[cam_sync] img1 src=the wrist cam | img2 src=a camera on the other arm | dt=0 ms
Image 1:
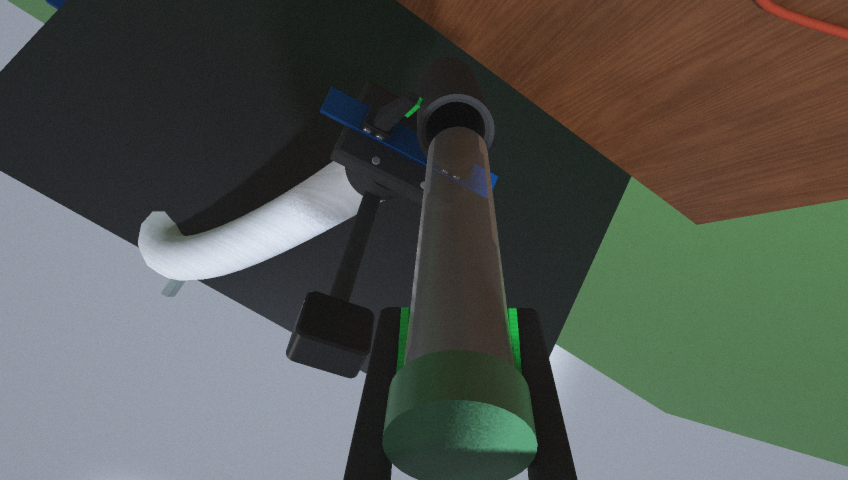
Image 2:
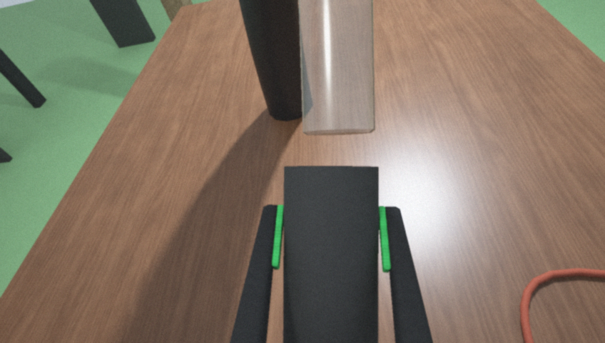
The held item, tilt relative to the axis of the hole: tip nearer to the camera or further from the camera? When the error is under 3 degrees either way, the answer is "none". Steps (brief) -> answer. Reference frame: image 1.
Tip at (457, 154)
50 mm back along its center line: (457, 215)
If it were straight, that would be at (467, 209)
The difference has a component of 4.5 px further from the camera
At about 2.52 px/mm, that's 4.5 / 2.52 = 1.8 mm
Its rear end leans asin(1.8 / 50) = 2° that way, so its tip points nearer to the camera
Answer: none
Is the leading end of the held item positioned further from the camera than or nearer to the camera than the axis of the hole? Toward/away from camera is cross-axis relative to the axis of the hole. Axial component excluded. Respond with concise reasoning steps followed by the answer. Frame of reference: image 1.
Image 1: tip at (457, 154), hole at (455, 133)
Image 2: tip at (338, 133), hole at (330, 166)
Let g be the gap along the axis, d the offset away from image 1's camera, and s the offset to the right in image 1
s ≈ -0.8 mm
In image 1 it looks 8.9 mm out along the axis: 0.35 g + 0.94 d + 0.01 s = 8.9
In image 2 it looks 11.7 mm out along the axis: 1.0 g + 0.01 d - 0.01 s = 11.7
Solving: g = 11.6 mm, d = 5.1 mm
Answer: further
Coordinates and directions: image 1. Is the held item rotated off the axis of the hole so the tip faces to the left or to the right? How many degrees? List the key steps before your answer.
Tip at (457, 154)
50 mm back along its center line: (457, 215)
If it were straight, that would be at (467, 209)
The difference has a component of 10.7 px to the left
At about 2.9 px/mm, that's 10.7 / 2.9 = 3.7 mm
Its rear end leans asin(3.7 / 50) = 4° that way, so its tip points to the right
Answer: right, 4 degrees
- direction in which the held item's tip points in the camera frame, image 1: [0.06, -0.58, 0.81]
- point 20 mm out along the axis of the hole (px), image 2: (331, 112)
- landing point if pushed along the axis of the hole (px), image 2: (338, 166)
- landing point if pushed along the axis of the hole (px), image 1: (455, 144)
